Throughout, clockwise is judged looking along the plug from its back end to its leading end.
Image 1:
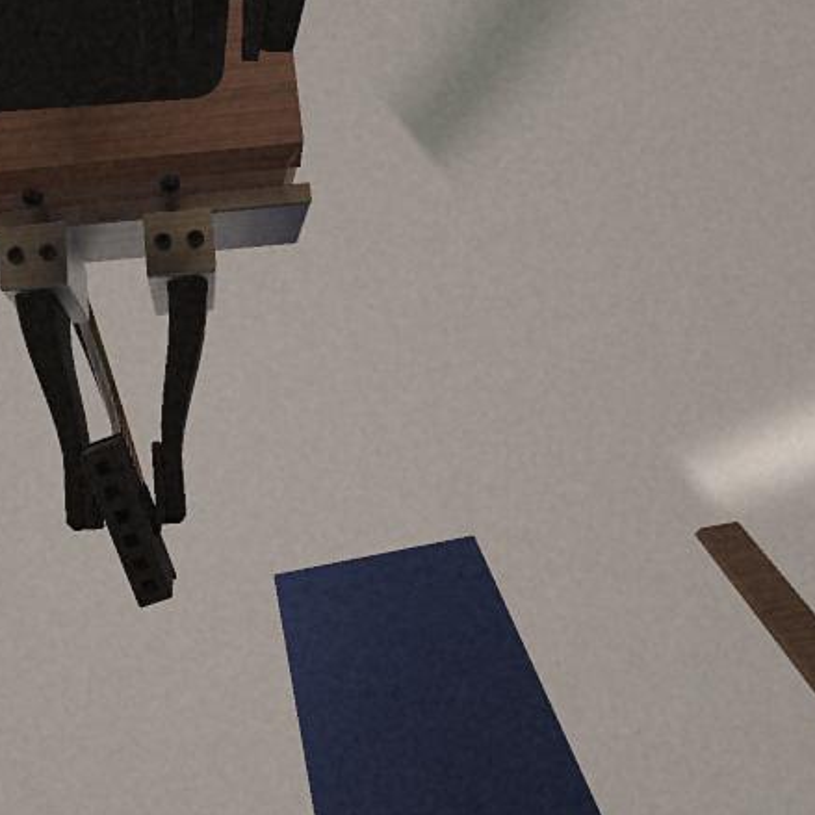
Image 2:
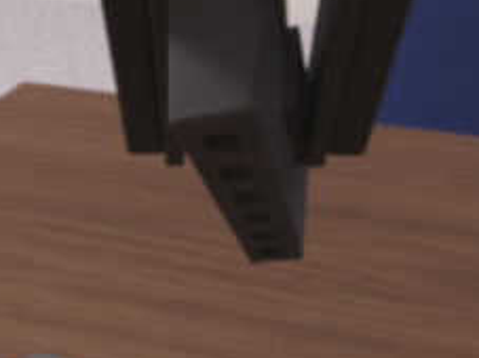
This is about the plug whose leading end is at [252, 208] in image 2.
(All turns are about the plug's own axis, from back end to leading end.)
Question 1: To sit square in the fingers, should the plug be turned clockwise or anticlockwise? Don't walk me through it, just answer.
Anticlockwise
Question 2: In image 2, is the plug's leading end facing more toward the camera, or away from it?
Toward
